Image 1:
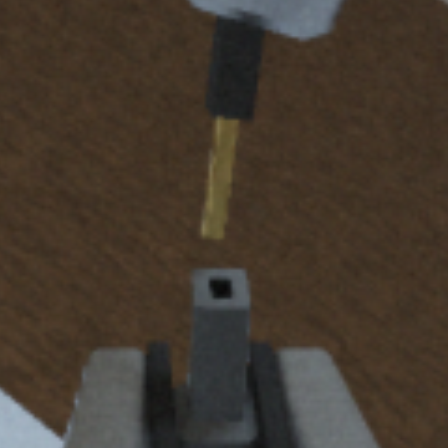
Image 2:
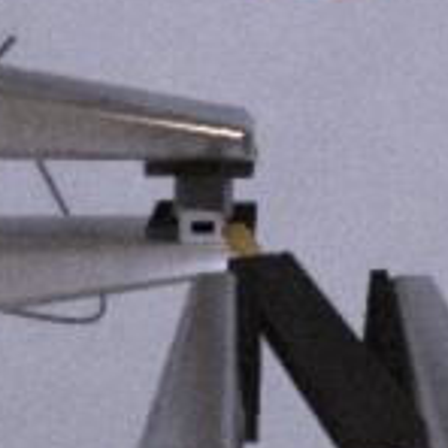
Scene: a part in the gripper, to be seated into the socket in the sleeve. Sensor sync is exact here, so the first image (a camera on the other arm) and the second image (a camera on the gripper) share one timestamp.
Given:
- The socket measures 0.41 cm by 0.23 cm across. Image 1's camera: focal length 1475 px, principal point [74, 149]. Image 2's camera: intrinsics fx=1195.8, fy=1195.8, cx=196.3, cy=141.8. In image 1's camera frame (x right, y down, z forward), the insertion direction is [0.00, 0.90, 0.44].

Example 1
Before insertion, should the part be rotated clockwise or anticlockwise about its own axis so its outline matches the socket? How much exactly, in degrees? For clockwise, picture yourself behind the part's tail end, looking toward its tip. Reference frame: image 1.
Unclear from this view: probably between 24 deg clockwise and 6 deg anticlockwise. I'd look again from closer, or from another side.

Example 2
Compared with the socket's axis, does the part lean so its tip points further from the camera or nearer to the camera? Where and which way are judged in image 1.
nearer

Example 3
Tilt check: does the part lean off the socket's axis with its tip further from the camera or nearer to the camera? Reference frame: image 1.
nearer

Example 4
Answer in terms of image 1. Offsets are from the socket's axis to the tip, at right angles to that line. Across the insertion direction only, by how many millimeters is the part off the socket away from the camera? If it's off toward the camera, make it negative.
+5 mm

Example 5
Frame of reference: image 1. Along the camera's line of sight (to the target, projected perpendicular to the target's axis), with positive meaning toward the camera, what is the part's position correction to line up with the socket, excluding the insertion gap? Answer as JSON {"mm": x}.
{"mm": 5}

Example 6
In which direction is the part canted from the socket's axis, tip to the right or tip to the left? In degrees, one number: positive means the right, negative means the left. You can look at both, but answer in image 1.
-4

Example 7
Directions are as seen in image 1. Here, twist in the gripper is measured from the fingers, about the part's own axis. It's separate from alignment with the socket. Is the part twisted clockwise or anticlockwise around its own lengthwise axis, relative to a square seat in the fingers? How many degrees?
Can't tell exactly from this view: probably between 23 deg clockwise and 7 deg anticlockwise. A closer look or another angle would help.
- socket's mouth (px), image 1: [220, 287]
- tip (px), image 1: [212, 235]
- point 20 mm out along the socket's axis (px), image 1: [230, 107]
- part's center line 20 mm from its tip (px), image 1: [237, 42]
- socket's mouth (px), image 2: [202, 227]
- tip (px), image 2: [232, 230]
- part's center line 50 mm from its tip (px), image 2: [358, 404]
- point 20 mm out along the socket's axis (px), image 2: [202, 274]
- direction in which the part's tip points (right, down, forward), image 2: [-0.28, -0.36, 0.89]
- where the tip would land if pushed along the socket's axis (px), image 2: [231, 223]
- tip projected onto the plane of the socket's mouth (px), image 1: [210, 264]
